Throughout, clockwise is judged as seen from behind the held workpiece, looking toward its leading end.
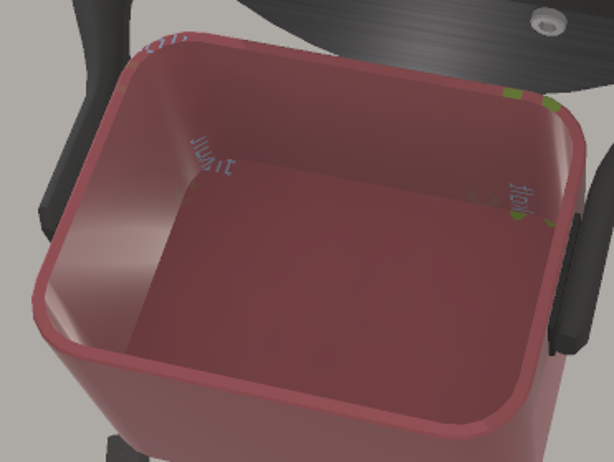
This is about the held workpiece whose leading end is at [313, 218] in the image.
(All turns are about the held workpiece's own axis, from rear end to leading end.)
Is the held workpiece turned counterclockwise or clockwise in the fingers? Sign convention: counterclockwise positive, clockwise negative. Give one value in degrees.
0
